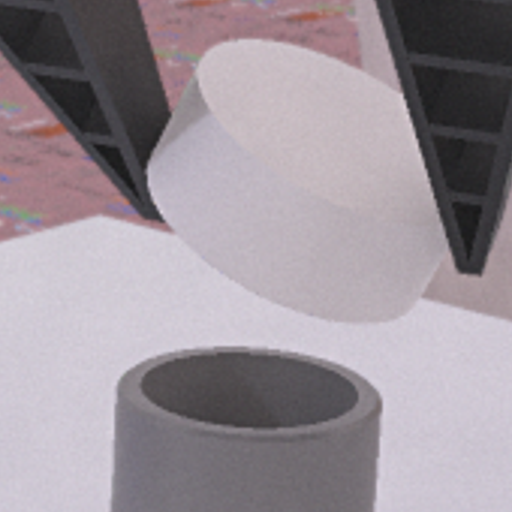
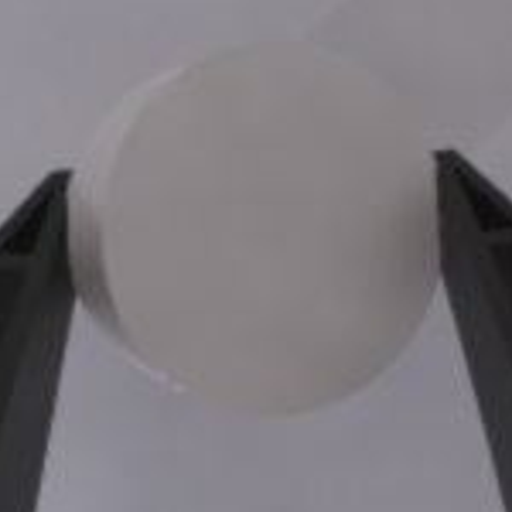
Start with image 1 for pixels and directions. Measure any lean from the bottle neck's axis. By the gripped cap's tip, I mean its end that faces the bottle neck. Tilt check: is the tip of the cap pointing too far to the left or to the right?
left

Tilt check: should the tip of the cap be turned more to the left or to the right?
right

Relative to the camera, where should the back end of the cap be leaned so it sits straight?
Away from the camera

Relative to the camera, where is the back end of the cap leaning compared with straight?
Toward the camera

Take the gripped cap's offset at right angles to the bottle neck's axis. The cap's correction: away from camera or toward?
Away from the camera.

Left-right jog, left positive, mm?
4 mm
